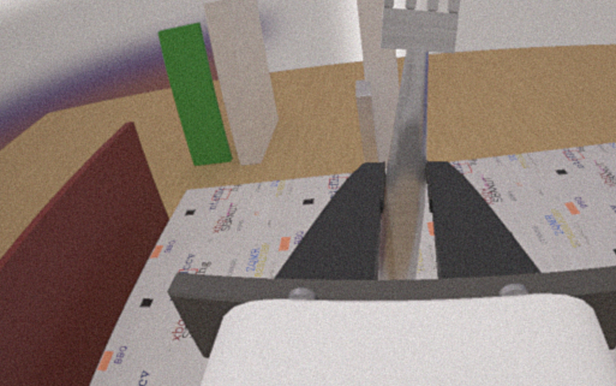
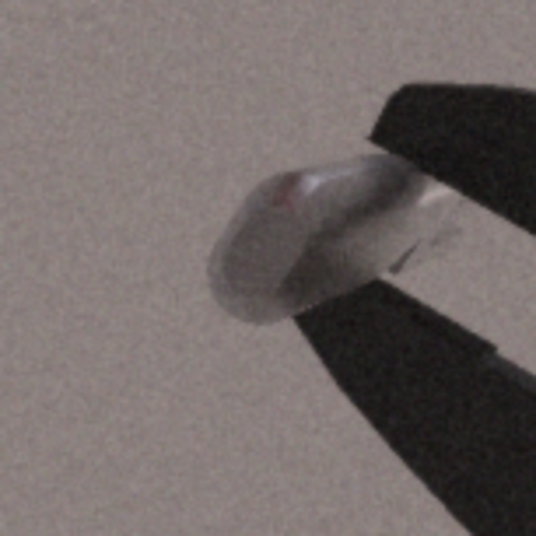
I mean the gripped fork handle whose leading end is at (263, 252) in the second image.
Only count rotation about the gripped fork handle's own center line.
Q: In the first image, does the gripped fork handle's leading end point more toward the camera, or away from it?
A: away
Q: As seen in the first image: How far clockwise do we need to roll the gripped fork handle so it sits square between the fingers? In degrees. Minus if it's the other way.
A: 6
